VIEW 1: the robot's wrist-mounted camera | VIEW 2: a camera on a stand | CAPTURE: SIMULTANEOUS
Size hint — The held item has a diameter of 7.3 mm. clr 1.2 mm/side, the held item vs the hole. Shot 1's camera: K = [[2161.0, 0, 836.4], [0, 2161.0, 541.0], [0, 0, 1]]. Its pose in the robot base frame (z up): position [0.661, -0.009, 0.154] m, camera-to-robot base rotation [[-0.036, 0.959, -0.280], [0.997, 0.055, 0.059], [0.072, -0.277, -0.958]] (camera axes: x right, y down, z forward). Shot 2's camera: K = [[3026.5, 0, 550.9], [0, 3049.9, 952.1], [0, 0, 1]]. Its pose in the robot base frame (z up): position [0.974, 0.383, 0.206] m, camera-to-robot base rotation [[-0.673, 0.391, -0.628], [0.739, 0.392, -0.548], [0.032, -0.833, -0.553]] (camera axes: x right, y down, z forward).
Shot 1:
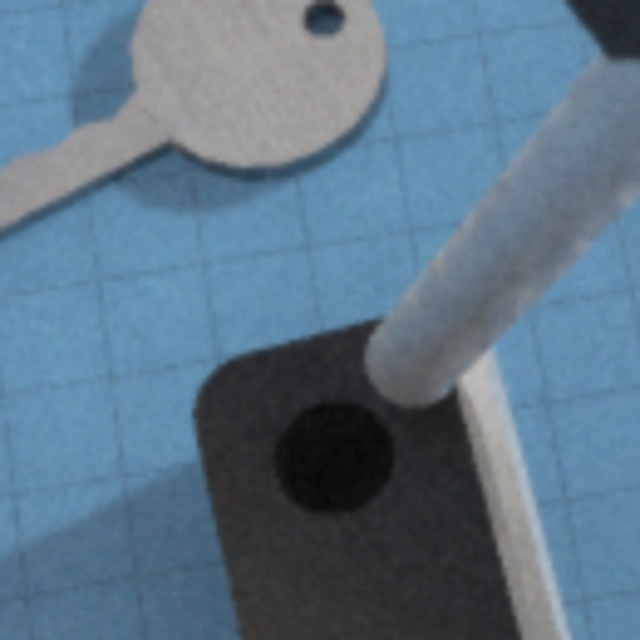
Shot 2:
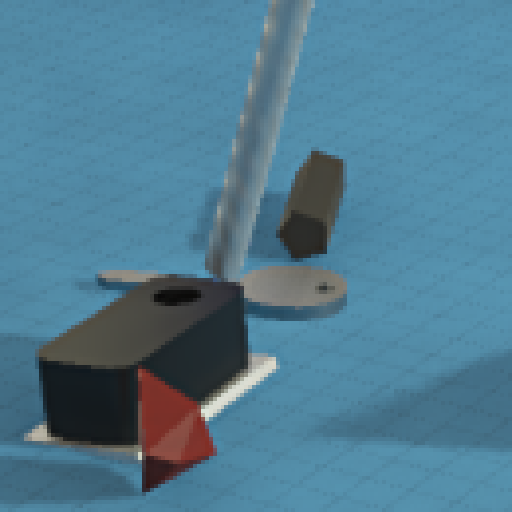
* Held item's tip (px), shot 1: (410,362)
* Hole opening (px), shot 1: (334,457)
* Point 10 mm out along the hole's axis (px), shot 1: (305,418)
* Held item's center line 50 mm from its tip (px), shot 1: (628,118)
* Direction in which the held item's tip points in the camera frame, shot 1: [-0.43, 0.22, 0.88]
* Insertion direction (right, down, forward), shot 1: [0.00, 0.26, 0.97]
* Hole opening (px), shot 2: (176,296)
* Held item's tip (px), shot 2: (222,267)
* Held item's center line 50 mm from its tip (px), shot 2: (280,47)
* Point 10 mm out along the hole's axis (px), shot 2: (171,245)
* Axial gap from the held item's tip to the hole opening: 5.2 mm
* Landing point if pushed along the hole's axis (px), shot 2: (225,293)
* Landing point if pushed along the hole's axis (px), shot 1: (422,384)

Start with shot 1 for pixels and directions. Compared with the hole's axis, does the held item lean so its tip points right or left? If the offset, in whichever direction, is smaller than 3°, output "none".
Left

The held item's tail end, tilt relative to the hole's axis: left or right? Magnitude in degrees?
Right, 26°

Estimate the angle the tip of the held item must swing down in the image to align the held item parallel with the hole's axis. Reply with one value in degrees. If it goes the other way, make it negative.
1

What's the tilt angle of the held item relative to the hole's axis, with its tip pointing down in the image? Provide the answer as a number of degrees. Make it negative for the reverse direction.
-1

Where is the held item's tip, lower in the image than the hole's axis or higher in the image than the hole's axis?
Higher

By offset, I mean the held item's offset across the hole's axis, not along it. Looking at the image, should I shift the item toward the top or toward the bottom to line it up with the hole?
Shift it toward the bottom of the image.

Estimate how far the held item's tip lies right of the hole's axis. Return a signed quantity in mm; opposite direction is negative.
6.9

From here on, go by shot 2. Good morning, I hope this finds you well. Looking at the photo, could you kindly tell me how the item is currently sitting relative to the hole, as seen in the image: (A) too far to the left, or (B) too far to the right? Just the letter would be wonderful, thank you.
B

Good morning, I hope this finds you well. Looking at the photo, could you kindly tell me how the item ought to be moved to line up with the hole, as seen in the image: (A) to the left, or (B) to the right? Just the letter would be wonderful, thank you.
A
